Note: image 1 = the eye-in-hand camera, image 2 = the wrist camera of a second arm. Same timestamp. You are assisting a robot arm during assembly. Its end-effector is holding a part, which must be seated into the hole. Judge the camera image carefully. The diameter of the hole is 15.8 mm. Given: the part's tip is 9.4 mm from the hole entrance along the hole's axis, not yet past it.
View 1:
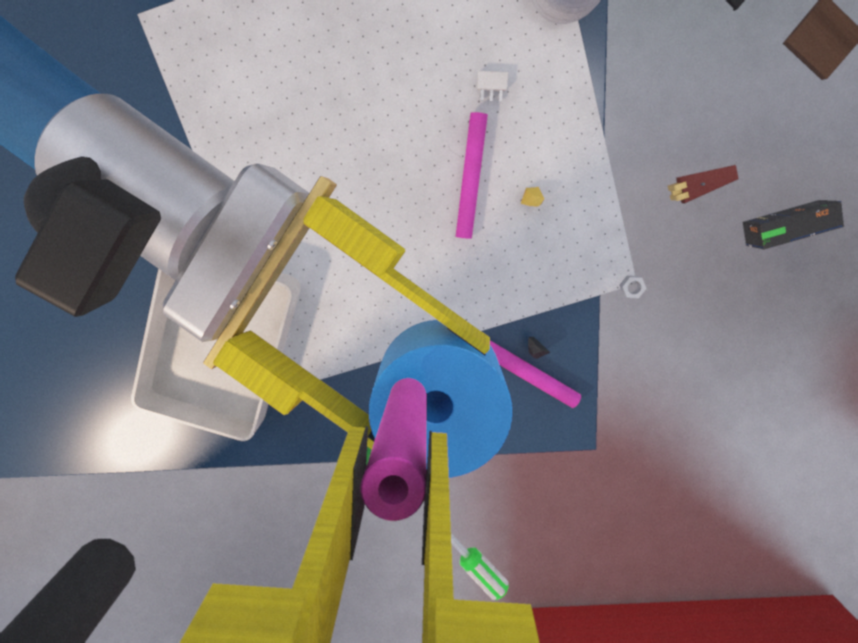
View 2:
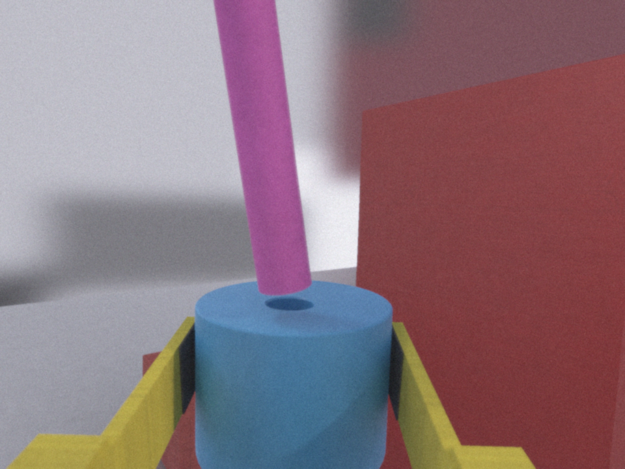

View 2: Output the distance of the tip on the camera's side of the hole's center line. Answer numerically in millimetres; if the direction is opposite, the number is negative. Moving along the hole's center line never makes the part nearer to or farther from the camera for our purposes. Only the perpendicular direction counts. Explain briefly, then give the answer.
View 2: tip at (285, 285), hole at (290, 303)
View 1: tip at (408, 396), hole at (435, 407)
Let g be the gap along the axis, d the offset away from view 2's camera, and s the offset to the right in view 2
s ≈ -1.6 mm
In view 2 it looks 4.9 mm out along the axis: 0.96 g + 0.27 d = 4.9
In view 1 it looks -11.9 mm across the axis (right is positive): 0.85 d - 0.52 s = -11.9
Solving: g = 9.3 mm, d = -15.0 mm
=> 15.0
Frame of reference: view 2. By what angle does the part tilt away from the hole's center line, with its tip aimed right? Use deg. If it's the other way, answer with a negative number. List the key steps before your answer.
Tip at (285, 285)
50 mm back along its center line: (259, 107)
If it were straight, that would be at (289, 108)
The difference has a component of 28.8 px left
At about 3.7 px/mm, that's 28.8 / 3.7 = 7.8 mm
Its rear end leans asin(7.8 / 50) = 9° that way, so its tip points right
=> 9
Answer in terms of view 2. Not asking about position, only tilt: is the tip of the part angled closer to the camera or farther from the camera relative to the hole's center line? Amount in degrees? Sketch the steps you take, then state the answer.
If it were straight, the part would be seen about 76° from end-on
It's seen about 72° from end-on
Its rear end leans 76 - 72 = 4° closer to the camera, so its tip points farther from the camera
=> farther, 4 degrees
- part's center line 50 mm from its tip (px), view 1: (403, 426)
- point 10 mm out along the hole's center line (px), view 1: (435, 416)
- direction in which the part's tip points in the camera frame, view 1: [-0.01, -0.07, 1.00]
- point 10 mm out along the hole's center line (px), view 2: (290, 273)
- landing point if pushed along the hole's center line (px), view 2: (284, 317)
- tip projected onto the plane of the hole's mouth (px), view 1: (409, 388)
